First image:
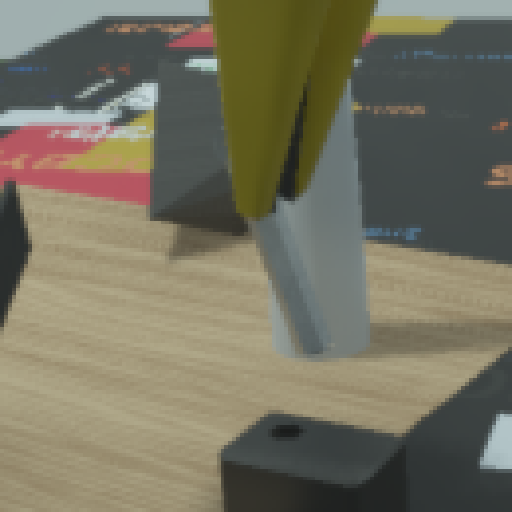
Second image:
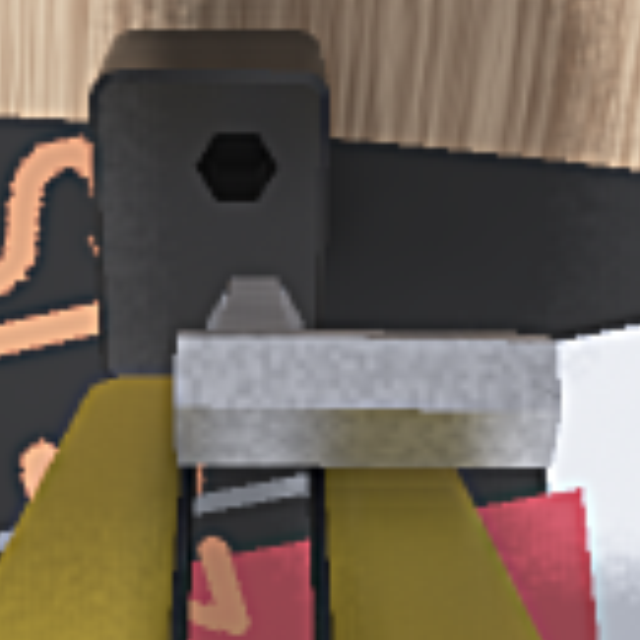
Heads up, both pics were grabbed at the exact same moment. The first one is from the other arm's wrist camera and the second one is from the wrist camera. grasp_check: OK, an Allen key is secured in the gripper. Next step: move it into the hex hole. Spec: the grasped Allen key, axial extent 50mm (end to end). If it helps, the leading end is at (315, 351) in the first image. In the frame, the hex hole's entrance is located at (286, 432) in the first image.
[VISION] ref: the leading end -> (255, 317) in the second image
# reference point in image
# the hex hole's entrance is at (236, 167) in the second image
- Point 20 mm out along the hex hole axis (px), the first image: (280, 346)
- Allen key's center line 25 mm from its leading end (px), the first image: (274, 239)
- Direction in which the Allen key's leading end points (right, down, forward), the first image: [0.32, 0.93, 0.20]
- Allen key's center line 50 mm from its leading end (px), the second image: (251, 406)
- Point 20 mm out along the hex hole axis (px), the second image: (233, 240)
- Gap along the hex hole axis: 19.4 mm
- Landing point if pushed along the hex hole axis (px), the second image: (255, 237)
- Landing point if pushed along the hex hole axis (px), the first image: (321, 434)
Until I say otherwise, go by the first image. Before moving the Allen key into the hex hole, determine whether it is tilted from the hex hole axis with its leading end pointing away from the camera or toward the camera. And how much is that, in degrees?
Toward, 10°
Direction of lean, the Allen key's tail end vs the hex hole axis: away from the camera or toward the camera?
Away
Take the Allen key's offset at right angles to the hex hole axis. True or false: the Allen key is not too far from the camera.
True
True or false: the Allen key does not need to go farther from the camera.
False
